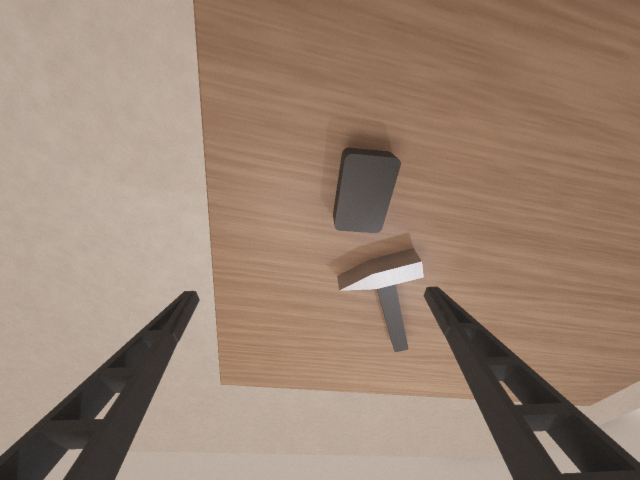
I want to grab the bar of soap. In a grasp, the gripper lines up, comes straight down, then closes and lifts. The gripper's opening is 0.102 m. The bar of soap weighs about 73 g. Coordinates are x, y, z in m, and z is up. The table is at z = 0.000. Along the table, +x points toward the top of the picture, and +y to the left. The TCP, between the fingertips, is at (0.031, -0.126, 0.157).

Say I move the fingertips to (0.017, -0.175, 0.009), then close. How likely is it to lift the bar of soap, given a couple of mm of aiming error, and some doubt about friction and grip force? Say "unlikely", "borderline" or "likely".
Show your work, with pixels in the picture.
Open fingertips: (310, 192) and (410, 191)
Their height above the table: 0.009 m
Way in: clear.
The fingers overlap it by 0.014 m from their tips.
Width at the pads: 0.050 m
Once gripped, the pads press on it about 5° from head-on.
Weight: about 73 g
Center of mass: (363, 192), 0.000 m horizontally from the middle of where it's gripped
The pads can hold that.
Answer: likely
